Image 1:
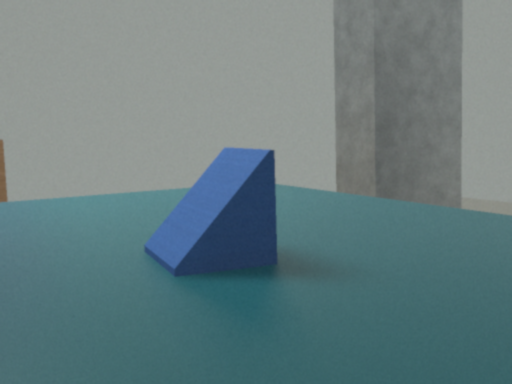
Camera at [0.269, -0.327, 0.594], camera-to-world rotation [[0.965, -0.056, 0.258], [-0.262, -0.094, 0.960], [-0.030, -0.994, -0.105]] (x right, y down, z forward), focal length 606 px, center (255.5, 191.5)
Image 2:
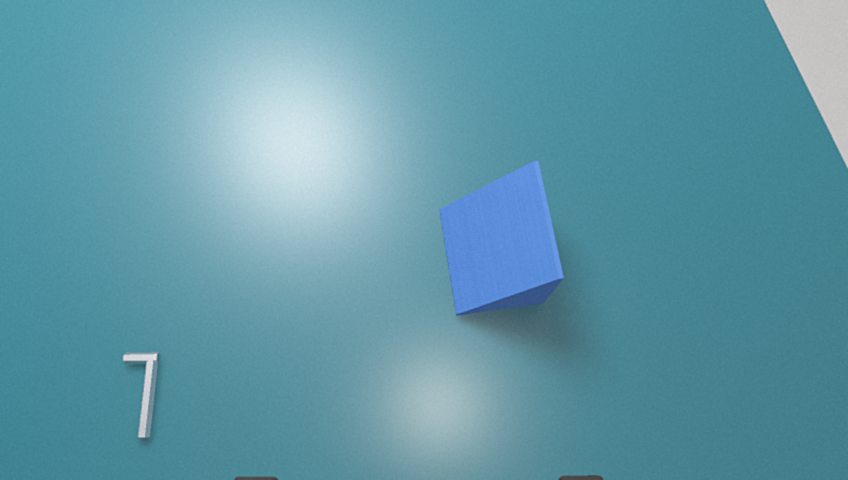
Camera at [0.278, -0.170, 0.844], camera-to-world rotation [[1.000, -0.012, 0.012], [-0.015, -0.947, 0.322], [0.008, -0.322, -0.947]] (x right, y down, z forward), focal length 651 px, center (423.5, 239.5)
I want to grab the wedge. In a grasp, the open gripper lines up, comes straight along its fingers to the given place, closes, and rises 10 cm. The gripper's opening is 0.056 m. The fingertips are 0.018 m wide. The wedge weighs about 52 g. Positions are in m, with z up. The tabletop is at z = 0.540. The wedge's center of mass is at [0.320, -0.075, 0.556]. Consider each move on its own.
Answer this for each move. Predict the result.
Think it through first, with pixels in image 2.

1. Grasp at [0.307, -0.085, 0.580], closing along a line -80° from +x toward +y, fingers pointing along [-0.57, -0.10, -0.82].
Open fingertips: [472, 190] and [500, 313]
Their height above the table: 0.040 m
Way in: clear.
Between the pads: nothing. They close 0.006 m to the side of it.
Answer: The fingers miss it, and close on air.

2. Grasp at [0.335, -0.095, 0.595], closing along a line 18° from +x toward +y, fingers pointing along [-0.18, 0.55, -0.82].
Open fingertips: [494, 283] and [624, 240]
Their height above the table: 0.055 m
Way in: clear.
Between the pads: nothing. They close 0.006 m short of it.
Answer: The fingers miss it, and close on air.
